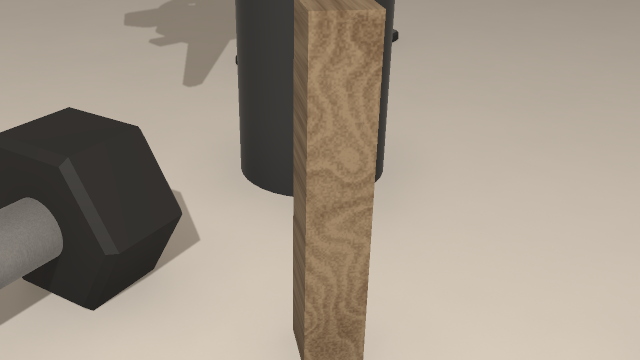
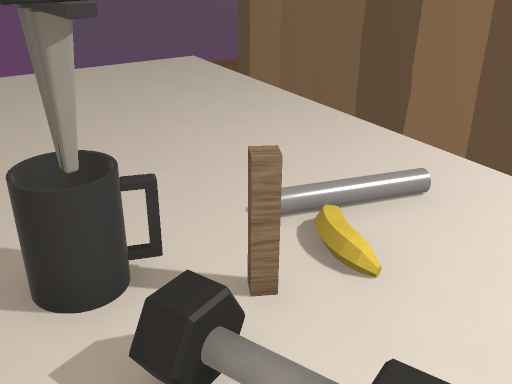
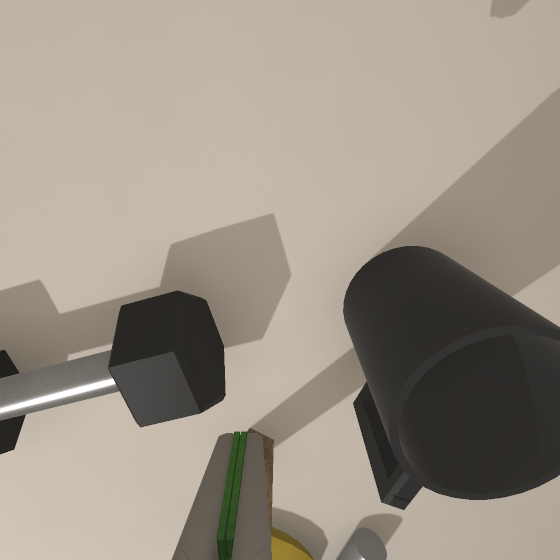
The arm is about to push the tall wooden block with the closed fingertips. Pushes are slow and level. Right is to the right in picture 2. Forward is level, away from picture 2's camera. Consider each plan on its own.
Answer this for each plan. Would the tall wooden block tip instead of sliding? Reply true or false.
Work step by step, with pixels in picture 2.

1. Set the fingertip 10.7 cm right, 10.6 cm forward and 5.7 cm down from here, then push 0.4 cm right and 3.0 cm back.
Center of mass: (263, 223)
Path: (259, 184) to (264, 201)
The push is 8.0 cm up, and the edge of the base is 1.0 cm past the center of mass.
Tipping takes table friction over about 0.1, and most tables have more.
Answer: true

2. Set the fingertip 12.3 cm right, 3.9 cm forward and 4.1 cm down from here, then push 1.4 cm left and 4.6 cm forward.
Center of mass: (263, 223)
Path: (283, 205) to (262, 177)
The push is 9.6 cm up, and the edge of the base is 1.1 cm past the center of mass.
Tipping takes table friction over about 0.1, and most tables have more.
Answer: true
